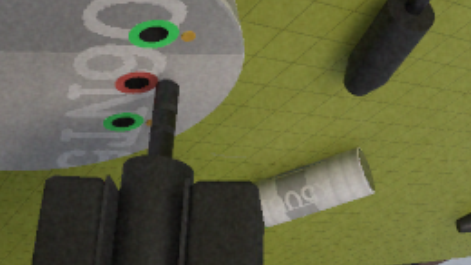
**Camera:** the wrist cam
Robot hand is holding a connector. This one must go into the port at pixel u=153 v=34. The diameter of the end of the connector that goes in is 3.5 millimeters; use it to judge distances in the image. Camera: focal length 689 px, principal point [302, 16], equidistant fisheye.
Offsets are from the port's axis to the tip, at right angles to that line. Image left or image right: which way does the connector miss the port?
Image right
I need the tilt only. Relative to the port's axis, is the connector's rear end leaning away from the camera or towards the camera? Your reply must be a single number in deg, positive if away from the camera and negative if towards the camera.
-4
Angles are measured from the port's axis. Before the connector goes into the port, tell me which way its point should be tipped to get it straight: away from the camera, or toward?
Toward
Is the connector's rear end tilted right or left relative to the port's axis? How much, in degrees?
left, 13 degrees
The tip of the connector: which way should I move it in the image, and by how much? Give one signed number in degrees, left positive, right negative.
13°
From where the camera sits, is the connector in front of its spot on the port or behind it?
behind
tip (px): [168, 83]
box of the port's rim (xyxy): [138, 26, 168, 42]
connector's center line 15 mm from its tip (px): [157, 177]
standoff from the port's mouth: 2 mm
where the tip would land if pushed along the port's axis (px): [166, 73]
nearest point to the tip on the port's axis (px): [155, 45]
